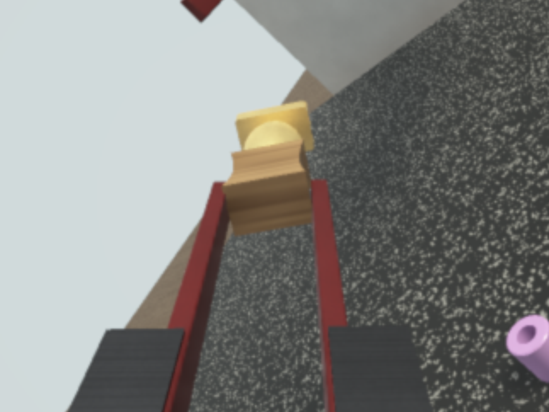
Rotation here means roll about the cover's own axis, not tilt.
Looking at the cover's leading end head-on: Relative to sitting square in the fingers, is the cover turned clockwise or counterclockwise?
Clockwise
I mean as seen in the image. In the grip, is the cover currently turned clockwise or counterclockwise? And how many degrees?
10° counterclockwise
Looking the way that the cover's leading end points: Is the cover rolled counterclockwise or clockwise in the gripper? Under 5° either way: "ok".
Counterclockwise
